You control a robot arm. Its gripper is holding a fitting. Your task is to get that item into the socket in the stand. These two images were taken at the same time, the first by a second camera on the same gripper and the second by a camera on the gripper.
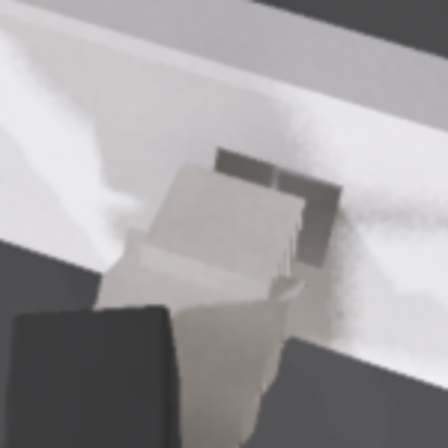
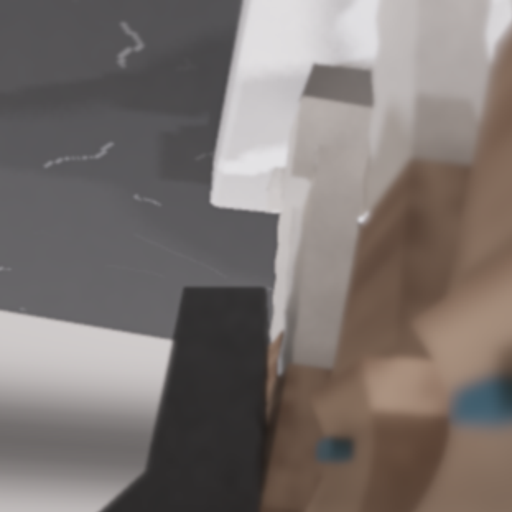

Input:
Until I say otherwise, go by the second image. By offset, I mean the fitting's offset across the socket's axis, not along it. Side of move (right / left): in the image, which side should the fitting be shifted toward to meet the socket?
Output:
Right
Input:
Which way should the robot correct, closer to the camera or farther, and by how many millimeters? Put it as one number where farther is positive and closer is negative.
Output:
-1.6 mm
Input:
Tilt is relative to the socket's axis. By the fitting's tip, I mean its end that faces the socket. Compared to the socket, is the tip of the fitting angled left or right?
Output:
Right.
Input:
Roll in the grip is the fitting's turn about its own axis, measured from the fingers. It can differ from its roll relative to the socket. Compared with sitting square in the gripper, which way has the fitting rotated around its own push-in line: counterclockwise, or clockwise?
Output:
It has rotated clockwise, by 8.0 degrees.
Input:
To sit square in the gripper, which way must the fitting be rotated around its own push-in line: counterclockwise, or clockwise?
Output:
It must be rotated counterclockwise, by 8.0 degrees.
